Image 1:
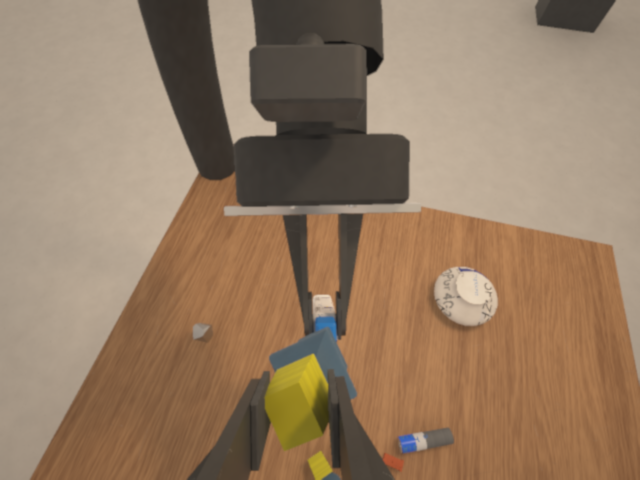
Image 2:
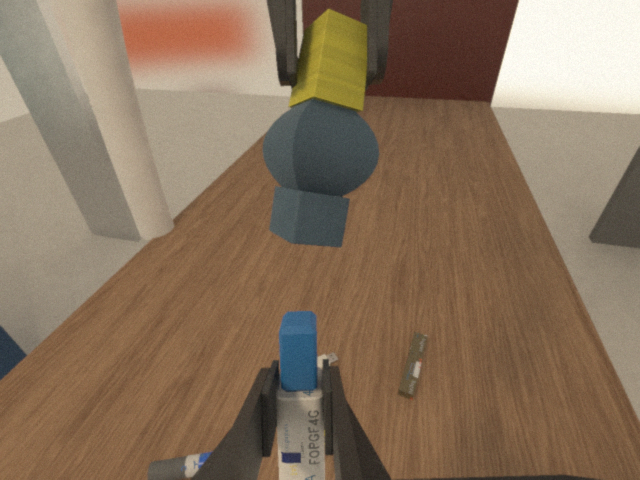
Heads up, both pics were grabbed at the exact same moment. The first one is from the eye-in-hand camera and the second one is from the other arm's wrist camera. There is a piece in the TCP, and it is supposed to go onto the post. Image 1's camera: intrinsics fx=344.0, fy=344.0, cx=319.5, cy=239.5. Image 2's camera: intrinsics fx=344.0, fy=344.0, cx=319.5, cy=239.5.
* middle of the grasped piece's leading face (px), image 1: [323, 353]
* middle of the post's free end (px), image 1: [326, 338]
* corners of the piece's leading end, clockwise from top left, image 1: [298, 339], [328, 325], [348, 367], [317, 381]
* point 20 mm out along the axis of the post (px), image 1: [327, 348]
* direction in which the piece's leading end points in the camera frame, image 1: [0.16, 0.01, 0.99]
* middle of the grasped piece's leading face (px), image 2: [303, 238]
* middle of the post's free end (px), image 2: [298, 318]
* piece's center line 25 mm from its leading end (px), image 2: [315, 163]
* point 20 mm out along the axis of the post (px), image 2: [296, 261]
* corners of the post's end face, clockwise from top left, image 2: [287, 311], [311, 310], [311, 325], [283, 326]
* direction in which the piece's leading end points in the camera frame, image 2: [-0.16, 0.98, 0.14]
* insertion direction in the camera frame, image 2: [0.02, 0.99, 0.15]
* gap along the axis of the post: 28 mm
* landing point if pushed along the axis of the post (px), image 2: [305, 317]
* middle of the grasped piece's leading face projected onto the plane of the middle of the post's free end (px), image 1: [321, 339]

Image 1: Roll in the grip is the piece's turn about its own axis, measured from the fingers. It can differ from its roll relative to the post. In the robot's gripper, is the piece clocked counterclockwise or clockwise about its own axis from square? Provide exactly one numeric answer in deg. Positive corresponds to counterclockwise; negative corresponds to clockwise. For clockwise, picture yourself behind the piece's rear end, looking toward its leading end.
25

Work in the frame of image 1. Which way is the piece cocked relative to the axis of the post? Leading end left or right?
right

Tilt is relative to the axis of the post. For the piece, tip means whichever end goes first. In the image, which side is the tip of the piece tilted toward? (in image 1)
Right

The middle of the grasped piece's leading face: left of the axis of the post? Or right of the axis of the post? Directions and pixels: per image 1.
left

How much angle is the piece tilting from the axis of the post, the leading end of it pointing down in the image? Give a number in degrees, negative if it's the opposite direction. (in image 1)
-1

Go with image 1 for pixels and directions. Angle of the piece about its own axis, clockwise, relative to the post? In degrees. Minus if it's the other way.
-25

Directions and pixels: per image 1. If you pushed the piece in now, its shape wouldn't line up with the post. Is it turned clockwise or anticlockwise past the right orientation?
It's turned anticlockwise past it.

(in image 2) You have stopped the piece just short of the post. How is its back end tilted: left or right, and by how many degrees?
Right, 10°

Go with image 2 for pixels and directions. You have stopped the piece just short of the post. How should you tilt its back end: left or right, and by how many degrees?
Left, 10°
